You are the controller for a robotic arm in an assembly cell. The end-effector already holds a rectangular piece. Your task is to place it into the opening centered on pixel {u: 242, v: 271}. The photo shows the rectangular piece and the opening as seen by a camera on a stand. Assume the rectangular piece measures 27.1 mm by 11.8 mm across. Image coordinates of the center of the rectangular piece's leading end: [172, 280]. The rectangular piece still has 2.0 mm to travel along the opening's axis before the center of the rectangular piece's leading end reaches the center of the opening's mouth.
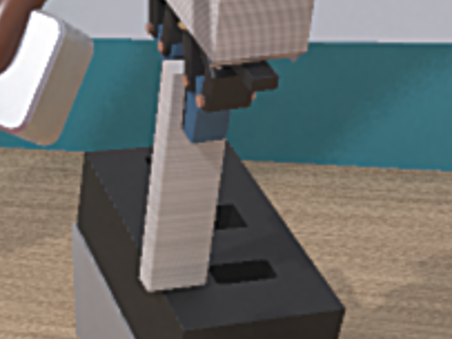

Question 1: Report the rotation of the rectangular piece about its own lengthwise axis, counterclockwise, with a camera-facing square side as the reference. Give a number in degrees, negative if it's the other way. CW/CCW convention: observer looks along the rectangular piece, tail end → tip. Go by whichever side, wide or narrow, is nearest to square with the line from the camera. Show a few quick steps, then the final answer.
Across its tip, its midline runs from [143, 283] to [201, 276]
Square to the camera, that would run from [141, 276] to [203, 284]
So it's rolled about 25° counterclockwise
Answer: 25

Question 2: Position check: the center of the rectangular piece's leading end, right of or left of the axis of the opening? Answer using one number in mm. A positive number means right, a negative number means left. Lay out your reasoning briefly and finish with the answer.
Tip at [172, 280], opening at [242, 271]
Gap along the axis ≈ 2.0 mm
Pushed straight in, it lands at [172, 283]
Its miss has a component of 67.1 px left
Scale that way ≈ 2.27 px/mm
Offset = 67.1 / 2.27 = 29.6 mm
Answer: -29.6

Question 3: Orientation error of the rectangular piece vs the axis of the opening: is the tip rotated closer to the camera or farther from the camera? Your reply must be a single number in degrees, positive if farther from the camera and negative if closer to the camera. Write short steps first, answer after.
If it were straight, the rectangular piece would be seen about 53° from end-on
It's seen about 57° from end-on
Its tail end leans 57 - 53 = 4° farther from the camera, so its tip points closer to the camera
Answer: -4

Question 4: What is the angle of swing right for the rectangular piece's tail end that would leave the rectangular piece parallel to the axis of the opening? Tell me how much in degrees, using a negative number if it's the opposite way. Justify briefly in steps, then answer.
Tip at [172, 280]
50 mm back along its center line: [185, 179]
If it were straight, that would be at [188, 184]
The difference has a component of 4.3 px left
At about 2.42 px/mm, that's 4.3 / 2.42 = 1.8 mm
Its tail end leans asin(1.8 / 50) = 2° that way, so its tip points right
Answer: 2

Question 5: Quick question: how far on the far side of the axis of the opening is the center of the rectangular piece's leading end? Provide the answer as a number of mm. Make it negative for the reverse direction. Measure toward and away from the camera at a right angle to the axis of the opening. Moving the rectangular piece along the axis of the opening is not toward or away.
-18.1

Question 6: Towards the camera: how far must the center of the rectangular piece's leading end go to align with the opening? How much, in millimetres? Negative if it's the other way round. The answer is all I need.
-18.1

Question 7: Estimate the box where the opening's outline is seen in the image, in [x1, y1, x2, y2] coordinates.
[205, 258, 279, 285]

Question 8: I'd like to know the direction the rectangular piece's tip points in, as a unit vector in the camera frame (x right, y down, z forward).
[-0.11, 0.84, 0.53]

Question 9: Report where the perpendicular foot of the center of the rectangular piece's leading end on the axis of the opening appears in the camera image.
[243, 268]

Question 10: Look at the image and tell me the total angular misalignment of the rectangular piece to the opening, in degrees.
4°
